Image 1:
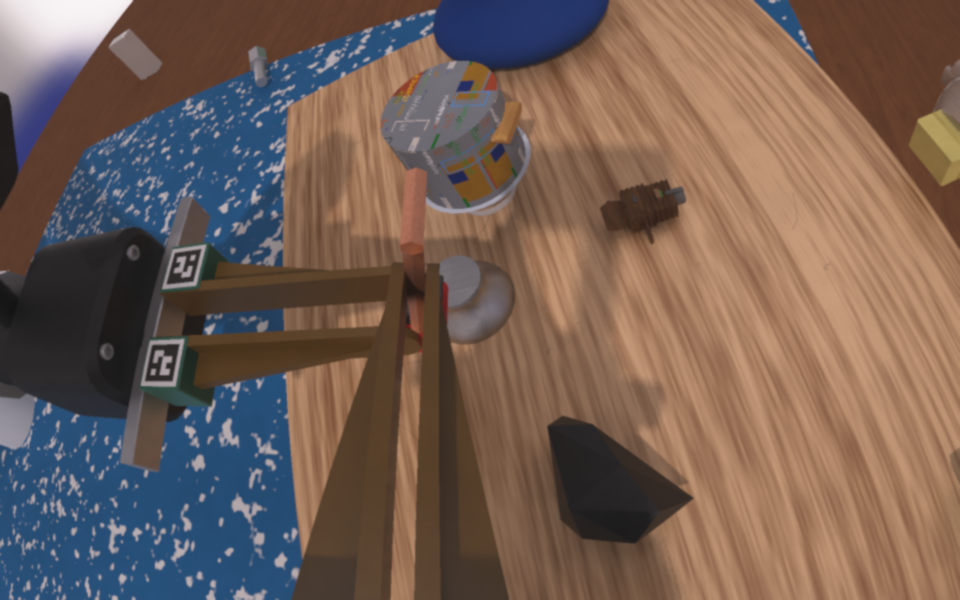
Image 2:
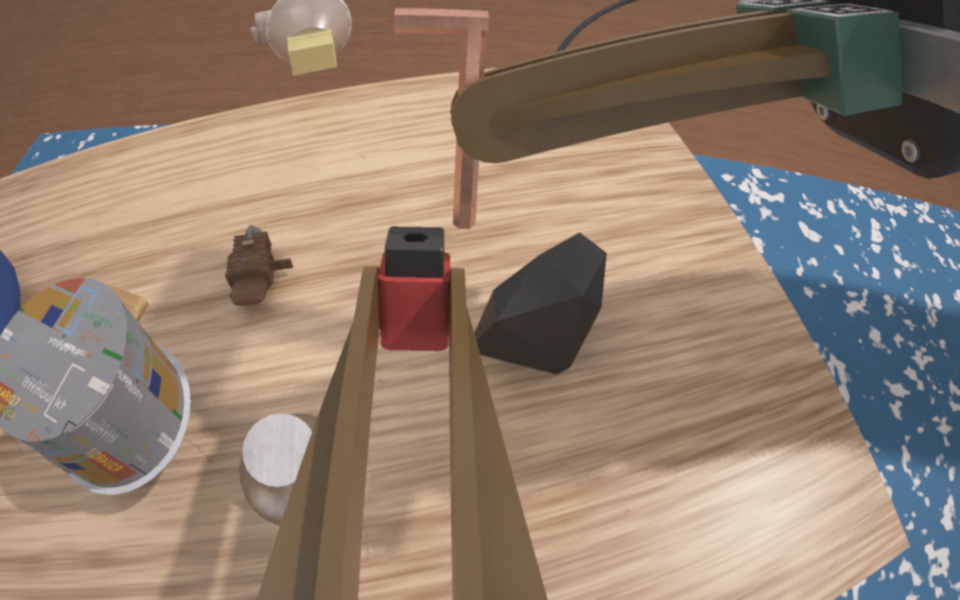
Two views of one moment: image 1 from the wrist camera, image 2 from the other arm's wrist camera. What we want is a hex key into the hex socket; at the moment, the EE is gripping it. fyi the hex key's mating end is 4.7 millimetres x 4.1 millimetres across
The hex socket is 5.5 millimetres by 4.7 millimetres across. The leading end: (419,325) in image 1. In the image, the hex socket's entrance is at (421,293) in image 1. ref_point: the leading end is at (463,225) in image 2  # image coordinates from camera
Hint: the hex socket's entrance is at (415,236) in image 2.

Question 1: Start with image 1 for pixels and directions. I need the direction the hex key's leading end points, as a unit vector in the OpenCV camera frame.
[-0.06, 0.43, 0.90]
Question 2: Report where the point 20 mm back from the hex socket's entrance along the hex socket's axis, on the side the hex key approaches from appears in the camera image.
(420,255)
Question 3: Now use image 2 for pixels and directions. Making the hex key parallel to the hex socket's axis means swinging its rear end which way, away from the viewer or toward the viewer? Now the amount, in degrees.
Away, 1°
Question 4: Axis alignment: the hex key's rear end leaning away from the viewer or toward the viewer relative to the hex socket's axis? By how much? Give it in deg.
Toward, 1°
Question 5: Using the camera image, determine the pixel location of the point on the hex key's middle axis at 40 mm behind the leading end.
(474,27)
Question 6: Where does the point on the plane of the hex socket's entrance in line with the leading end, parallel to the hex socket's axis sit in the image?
(463,237)
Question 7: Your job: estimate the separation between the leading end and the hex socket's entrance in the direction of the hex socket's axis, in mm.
2.7 mm
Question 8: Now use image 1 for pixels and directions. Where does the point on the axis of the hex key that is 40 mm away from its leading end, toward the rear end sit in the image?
(412,240)
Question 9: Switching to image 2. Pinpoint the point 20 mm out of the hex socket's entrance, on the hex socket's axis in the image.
(416,142)
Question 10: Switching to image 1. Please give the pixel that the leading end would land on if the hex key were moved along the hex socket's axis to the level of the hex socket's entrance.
(420,329)
